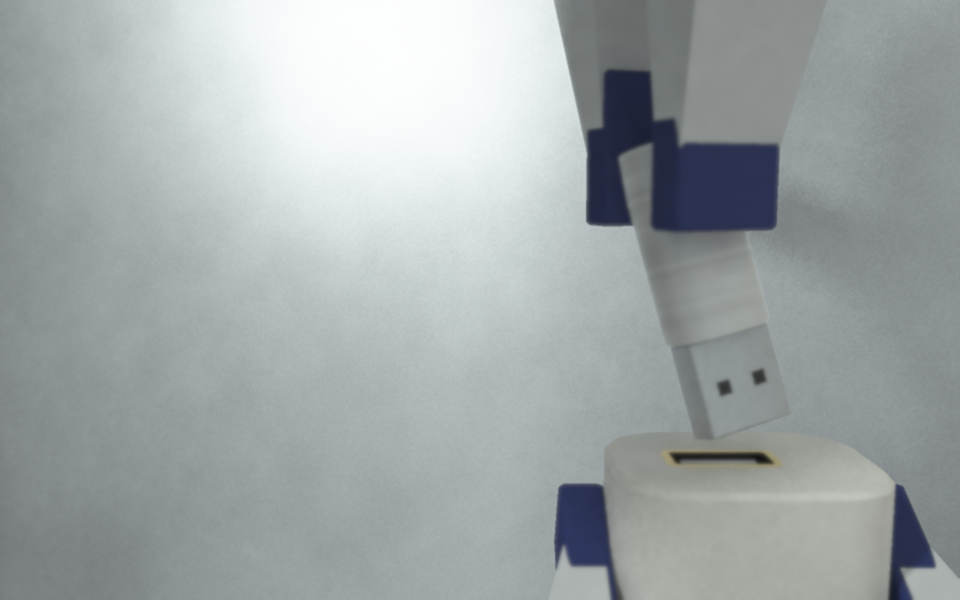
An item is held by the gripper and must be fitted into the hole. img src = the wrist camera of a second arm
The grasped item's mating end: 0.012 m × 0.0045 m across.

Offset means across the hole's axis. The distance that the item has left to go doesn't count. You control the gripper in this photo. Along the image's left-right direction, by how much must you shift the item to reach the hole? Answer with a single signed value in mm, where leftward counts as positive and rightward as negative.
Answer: +2.6 mm
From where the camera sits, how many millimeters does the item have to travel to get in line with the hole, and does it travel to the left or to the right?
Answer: 2.6 mm, to the left
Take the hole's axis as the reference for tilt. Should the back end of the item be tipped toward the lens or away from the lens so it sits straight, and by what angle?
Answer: Toward the lens, 5°
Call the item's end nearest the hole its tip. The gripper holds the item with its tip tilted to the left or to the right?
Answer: The tip is tilted to the right.
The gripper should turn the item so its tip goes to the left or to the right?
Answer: So the tip goes to the left.
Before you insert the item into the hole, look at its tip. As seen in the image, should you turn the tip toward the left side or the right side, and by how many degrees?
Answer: The left side, 16 degrees
